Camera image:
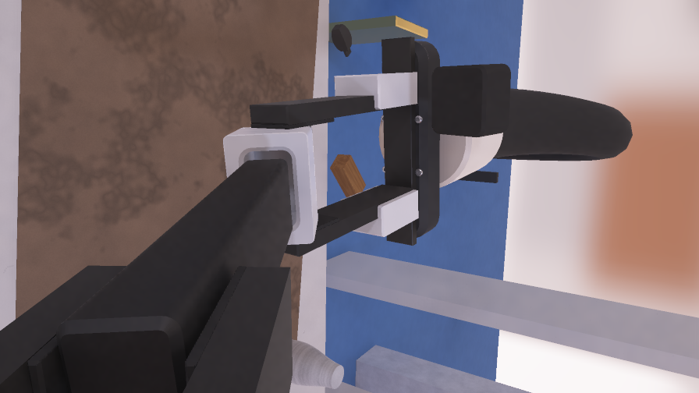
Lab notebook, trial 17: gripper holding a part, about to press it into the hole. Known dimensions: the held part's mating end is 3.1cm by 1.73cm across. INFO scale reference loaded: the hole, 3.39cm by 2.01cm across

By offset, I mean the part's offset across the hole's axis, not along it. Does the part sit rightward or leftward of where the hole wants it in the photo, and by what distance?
Rightward, 1.0 mm
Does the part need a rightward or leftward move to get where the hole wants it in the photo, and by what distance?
Leftward, 1.0 mm
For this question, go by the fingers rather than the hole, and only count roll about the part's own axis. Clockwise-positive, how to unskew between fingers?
+3°
